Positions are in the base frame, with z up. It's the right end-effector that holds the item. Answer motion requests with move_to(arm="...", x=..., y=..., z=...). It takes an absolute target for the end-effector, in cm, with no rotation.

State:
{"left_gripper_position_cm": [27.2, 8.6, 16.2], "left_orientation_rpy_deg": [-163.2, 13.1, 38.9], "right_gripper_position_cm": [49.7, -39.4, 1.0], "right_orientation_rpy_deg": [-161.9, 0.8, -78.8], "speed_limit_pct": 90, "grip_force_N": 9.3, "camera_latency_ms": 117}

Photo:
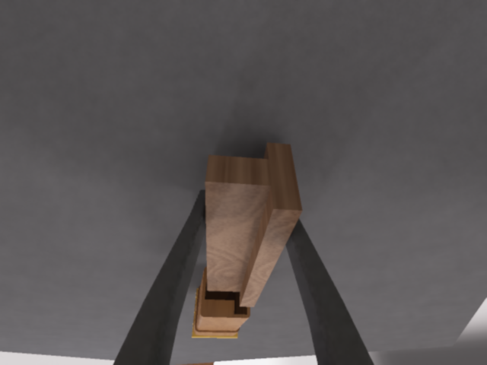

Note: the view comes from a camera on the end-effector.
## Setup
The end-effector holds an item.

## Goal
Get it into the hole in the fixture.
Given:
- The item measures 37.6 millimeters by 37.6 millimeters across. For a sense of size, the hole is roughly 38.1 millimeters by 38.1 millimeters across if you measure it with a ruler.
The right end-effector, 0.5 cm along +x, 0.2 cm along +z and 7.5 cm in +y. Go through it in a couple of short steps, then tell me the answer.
Now at [49.7, -39.4, 1.0]
Move by [0.5, 7.5, 0.2]
x: 49.7 + 0.5 = 50.2
y: -39.4 + 7.5 = -31.9
z: 1.0 + 0.2 = 1.2
=> move_to(arm="right", x=50.2, y=-31.9, z=1.2)
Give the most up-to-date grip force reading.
9.3 N
